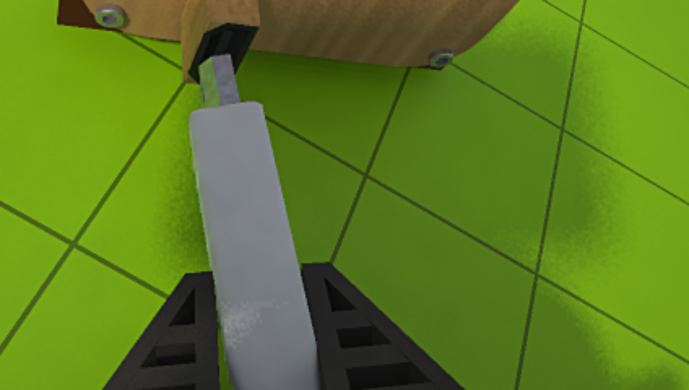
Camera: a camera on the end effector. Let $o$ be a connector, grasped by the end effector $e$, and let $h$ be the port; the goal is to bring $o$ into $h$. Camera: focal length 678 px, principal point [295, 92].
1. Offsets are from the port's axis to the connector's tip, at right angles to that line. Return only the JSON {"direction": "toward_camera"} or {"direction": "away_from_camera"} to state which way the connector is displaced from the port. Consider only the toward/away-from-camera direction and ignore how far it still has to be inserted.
{"direction": "away_from_camera"}

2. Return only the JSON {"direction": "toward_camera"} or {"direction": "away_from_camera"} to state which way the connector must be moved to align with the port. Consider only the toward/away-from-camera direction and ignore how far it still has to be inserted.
{"direction": "toward_camera"}

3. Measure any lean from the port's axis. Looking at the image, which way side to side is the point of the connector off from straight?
Left

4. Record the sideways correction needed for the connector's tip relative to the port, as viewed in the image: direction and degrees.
Right, 7°

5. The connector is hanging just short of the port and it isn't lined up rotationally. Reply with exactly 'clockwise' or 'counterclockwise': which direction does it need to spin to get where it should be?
clockwise

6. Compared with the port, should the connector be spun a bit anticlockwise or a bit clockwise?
clockwise

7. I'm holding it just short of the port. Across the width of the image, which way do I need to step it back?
To the right.

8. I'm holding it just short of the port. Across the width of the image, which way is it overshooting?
To the left.

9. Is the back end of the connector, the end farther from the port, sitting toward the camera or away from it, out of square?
Away from it

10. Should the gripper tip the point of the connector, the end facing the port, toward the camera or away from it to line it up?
Away from it
